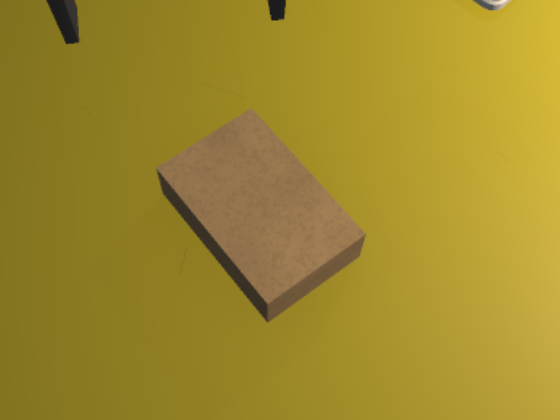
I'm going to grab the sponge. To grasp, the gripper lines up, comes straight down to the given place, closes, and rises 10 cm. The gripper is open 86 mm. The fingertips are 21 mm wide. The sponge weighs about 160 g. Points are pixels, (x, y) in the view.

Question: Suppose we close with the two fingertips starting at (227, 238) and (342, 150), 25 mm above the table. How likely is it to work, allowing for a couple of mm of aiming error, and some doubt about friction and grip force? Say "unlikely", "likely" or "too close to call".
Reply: unlikely
